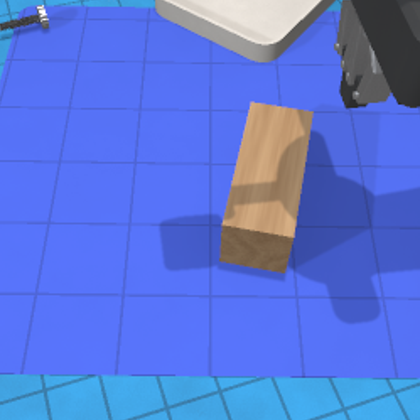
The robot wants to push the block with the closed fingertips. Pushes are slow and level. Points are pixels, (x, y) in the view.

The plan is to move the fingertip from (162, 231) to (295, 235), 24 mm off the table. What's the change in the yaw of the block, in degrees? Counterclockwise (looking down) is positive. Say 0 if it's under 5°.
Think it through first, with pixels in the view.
In the view, it goes mostly right.
The center of mass is at (267, 184).
The push's line passes below the center of mass.
Pushing right, below the center of mass, turns it counterclockwise.
Answer: 41
